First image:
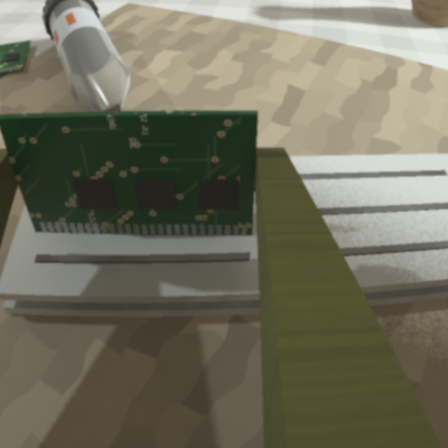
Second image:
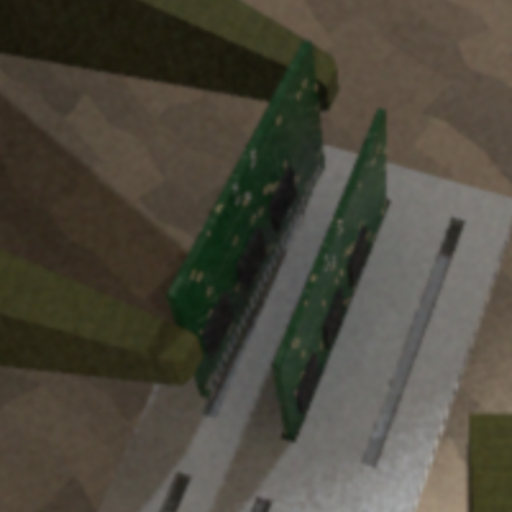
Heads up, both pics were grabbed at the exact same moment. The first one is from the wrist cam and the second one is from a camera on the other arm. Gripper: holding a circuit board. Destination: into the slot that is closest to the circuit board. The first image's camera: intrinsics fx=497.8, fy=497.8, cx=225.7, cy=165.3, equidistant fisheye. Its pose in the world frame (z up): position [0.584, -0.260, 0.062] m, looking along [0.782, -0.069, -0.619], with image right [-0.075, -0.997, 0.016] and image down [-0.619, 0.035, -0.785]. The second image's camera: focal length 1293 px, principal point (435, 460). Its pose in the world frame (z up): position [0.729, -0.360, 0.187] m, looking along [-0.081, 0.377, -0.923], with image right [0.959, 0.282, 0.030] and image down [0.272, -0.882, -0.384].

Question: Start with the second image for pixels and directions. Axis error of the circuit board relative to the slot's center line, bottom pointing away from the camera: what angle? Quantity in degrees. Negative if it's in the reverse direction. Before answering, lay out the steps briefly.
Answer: Bottom at (265, 276)
30 mm back along its center line: (246, 180)
If it were straight, that would be at (249, 184)
The difference has a component of 4.0 px away from the camera
At about 5.03 px/mm, that's 4.0 / 5.03 = 0.8 mm
Its top leans asin(0.8 / 30) = 2° that way, so its bottom points towards the camera
Answer: -2
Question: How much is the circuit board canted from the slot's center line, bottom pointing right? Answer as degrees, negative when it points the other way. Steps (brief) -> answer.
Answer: Bottom at (265, 276)
30 mm back along its center line: (246, 180)
If it were straight, that would be at (249, 184)
The difference has a component of 2.3 px left
At about 6.03 px/mm, that's 2.3 / 6.03 = 0.4 mm
Its top leans asin(0.4 / 30) = 1° that way, so its bottom points right
Answer: 1
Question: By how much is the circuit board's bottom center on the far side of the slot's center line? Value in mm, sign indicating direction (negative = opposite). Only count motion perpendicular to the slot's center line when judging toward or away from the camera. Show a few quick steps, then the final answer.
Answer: The second image: bottom at (265, 276), slot at (261, 291)
The first image: bottom at (140, 233), slot at (140, 259)
Let g be the gap along the axis, d the offset away from the second image's camera, and s the offset to the right in the second image
s ≈ 1.2 mm
In the second image it looks 2.6 mm out along the axis: 0.51 g + 0.86 d = 2.6
In the first image it looks 6.3 mm out along the axis: 0.66 g - 0.24 d + 0.71 s = 6.3
Solving: g = 7.7 mm, d = -1.5 mm
Answer: -1.5
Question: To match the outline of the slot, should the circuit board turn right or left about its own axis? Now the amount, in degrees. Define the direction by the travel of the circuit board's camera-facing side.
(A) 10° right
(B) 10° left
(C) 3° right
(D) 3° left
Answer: C
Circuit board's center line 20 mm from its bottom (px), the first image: (129, 170)
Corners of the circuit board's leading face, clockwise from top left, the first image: (39, 228), (248, 231), (249, 236), (38, 232)
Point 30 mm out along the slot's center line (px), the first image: (126, 166)
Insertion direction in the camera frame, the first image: [-0.02, 0.78, 0.62]
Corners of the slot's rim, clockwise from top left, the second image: (303, 174), (318, 178), (216, 419), (200, 414)
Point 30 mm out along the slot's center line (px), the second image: (245, 203)
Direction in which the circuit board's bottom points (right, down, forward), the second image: [-0.01, 0.41, 0.91]
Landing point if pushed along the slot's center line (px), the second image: (269, 297)
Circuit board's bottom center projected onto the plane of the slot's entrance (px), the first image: (143, 253)
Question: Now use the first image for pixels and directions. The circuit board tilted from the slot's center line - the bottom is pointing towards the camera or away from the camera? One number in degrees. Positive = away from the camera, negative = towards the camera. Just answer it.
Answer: 1
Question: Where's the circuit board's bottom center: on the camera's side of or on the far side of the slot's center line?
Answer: Far side
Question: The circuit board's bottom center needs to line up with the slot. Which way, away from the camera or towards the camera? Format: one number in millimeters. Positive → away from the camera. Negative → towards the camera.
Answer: -1.6
